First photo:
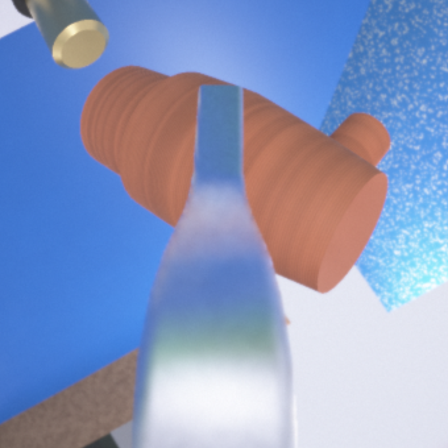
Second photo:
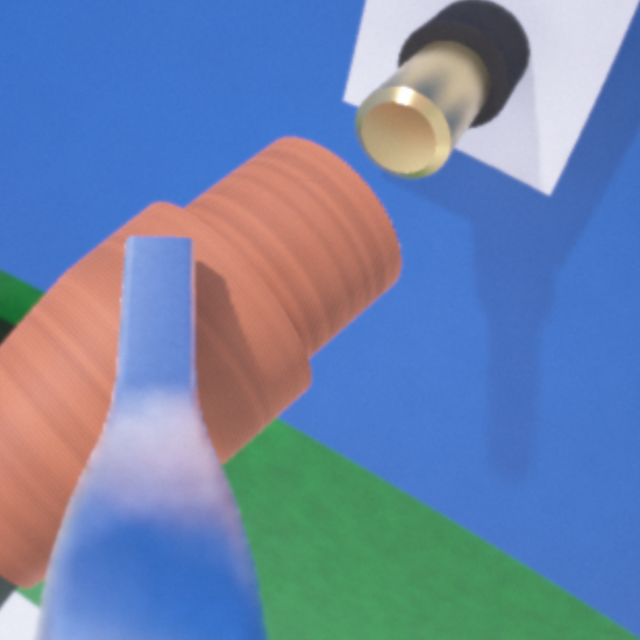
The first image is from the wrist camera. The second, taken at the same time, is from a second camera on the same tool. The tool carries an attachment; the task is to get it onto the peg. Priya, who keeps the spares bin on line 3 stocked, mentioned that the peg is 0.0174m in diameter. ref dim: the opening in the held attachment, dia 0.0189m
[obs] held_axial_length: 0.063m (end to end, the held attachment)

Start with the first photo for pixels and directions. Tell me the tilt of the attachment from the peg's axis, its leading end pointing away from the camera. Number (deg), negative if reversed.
+16
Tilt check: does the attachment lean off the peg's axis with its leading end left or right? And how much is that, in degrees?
left, 20 degrees
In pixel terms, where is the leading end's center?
(124, 116)
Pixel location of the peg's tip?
(83, 49)
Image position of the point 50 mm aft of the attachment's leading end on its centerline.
(294, 202)
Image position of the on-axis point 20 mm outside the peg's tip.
(109, 92)
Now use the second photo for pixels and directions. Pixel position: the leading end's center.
(332, 214)
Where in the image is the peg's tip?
(398, 137)
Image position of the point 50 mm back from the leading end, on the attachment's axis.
(46, 453)
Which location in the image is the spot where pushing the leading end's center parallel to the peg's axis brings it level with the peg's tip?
(398, 138)
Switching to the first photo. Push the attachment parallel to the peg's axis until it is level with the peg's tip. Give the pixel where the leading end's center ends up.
(83, 48)
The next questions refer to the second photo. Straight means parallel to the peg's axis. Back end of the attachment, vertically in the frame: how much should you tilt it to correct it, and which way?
17°, up
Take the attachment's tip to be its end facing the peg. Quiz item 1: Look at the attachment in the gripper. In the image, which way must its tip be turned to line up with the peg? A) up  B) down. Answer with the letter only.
B
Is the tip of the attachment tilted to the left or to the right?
The tip is tilted to the right.
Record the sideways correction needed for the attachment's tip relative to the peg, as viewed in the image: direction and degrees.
Left, 18°
